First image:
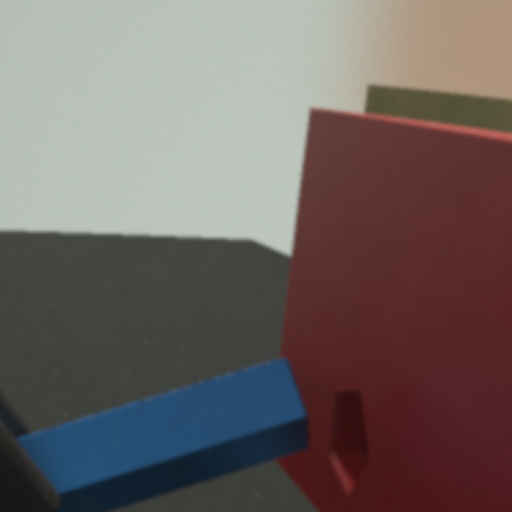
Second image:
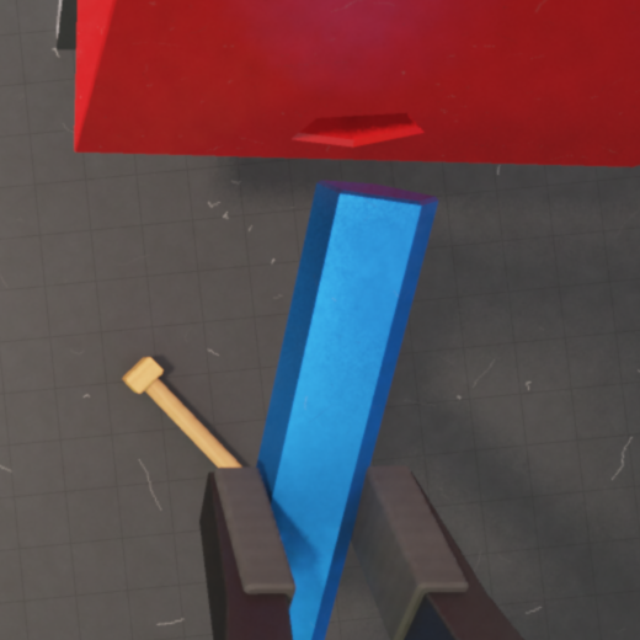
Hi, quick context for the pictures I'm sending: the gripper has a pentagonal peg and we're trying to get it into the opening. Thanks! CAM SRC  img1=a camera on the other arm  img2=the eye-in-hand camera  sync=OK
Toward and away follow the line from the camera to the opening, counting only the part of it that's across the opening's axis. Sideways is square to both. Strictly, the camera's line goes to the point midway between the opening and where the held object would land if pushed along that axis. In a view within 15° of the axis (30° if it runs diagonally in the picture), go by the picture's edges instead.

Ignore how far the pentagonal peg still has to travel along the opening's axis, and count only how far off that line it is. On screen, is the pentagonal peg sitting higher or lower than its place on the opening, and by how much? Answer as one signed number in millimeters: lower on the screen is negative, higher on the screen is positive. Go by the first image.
+7.1 mm
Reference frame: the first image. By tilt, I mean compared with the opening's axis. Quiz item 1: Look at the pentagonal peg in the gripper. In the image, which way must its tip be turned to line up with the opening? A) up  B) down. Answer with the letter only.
B
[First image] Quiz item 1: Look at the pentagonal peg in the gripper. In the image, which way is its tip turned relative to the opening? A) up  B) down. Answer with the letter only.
A
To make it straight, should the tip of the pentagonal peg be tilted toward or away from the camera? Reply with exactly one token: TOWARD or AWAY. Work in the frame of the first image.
AWAY
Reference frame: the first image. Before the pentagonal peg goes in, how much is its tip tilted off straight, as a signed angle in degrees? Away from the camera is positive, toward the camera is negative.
-11.1°
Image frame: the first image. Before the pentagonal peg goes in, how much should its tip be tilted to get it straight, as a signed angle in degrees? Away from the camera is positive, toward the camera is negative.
+11.1°
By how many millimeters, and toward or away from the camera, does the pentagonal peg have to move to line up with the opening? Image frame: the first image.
2.6 mm away from the camera.
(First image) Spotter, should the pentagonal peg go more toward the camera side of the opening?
No
